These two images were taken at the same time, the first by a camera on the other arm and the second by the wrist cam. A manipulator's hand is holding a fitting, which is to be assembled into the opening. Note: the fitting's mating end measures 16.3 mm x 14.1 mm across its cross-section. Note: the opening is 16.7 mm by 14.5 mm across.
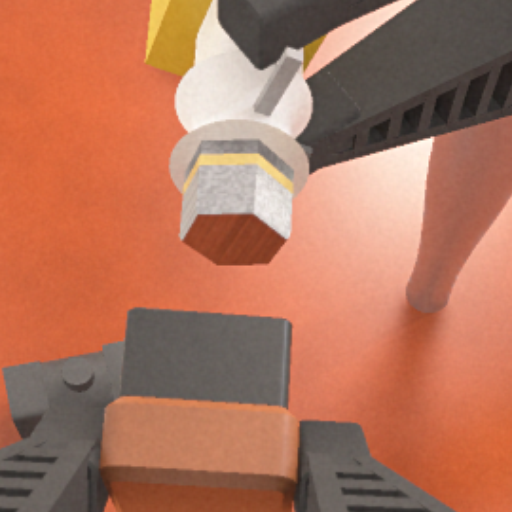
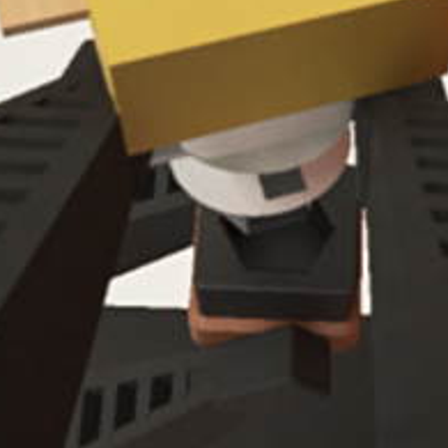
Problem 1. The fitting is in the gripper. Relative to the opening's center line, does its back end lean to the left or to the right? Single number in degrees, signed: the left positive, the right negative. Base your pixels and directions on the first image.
0

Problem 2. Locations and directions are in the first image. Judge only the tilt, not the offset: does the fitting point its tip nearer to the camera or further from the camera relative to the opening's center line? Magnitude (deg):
0°

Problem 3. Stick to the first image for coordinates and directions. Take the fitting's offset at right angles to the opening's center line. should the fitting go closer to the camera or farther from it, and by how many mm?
farther from the camera, 2.5 mm

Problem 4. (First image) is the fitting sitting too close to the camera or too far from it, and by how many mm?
too close to the camera, 2.5 mm

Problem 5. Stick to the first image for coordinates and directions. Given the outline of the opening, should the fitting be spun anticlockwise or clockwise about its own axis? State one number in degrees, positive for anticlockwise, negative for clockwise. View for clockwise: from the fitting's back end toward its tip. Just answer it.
-20

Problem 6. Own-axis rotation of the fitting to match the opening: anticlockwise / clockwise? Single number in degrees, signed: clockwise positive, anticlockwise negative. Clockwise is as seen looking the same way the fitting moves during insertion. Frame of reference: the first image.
20
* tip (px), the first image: (234, 240)
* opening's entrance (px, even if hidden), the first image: (213, 351)
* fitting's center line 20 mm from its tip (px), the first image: (242, 122)
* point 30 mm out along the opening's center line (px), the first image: (226, 169)
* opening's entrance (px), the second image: (279, 222)
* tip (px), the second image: (261, 184)
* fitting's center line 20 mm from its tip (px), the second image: (261, 109)
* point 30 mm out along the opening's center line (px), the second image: (281, 123)
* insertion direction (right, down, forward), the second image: [-0.11, 0.44, 0.89]
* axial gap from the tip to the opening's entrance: 16.6 mm
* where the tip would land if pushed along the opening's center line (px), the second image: (262, 234)
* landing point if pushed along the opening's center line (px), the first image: (227, 345)

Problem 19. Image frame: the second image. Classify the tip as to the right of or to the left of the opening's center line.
left

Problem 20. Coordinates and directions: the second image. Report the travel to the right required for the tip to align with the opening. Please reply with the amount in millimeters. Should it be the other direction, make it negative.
2.5
